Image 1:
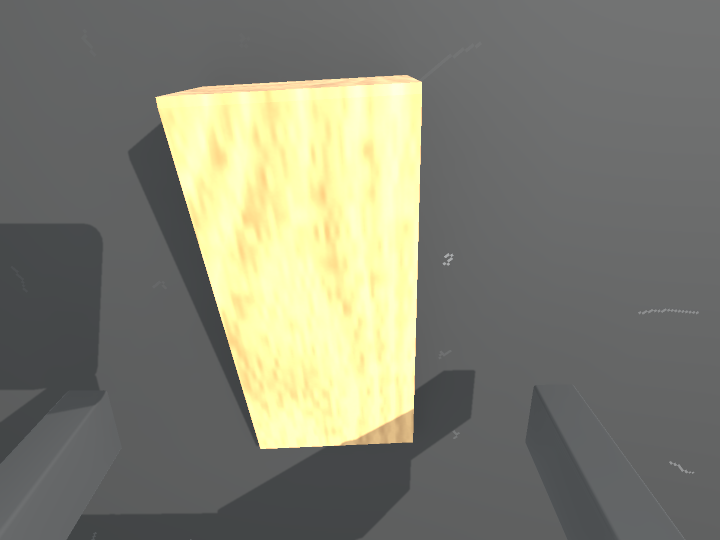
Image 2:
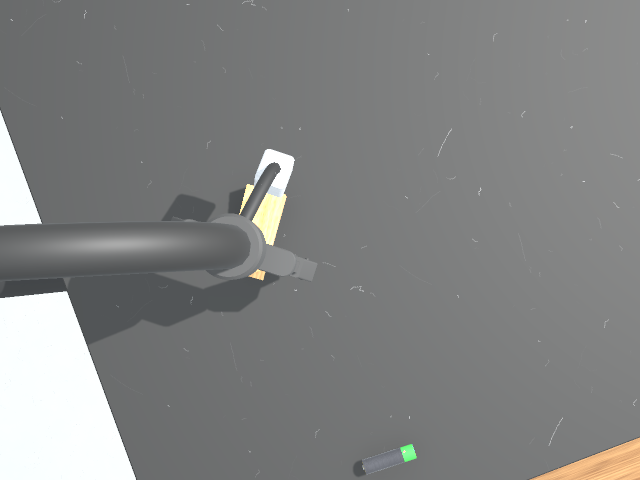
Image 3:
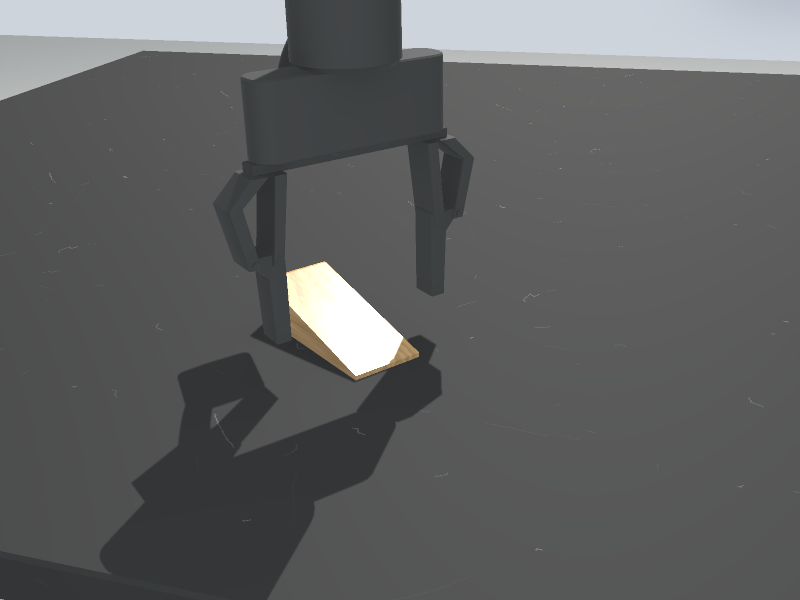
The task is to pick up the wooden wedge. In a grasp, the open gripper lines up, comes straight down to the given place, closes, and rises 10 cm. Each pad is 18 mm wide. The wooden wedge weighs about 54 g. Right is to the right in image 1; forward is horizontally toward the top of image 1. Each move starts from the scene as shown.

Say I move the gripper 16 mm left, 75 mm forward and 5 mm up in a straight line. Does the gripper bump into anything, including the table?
No.

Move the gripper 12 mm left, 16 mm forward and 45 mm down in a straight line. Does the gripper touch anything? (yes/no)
yes

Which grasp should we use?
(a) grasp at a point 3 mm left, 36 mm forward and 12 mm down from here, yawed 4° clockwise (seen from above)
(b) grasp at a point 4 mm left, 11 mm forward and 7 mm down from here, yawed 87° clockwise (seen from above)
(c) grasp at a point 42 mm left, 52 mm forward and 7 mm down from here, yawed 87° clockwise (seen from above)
(a)

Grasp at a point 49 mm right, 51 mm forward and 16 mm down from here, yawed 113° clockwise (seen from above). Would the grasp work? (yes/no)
no

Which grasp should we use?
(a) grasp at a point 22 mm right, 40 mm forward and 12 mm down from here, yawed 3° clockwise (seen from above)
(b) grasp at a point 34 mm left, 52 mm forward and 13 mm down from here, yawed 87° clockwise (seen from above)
(a)

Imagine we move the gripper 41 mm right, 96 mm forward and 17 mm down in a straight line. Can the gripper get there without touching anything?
No.
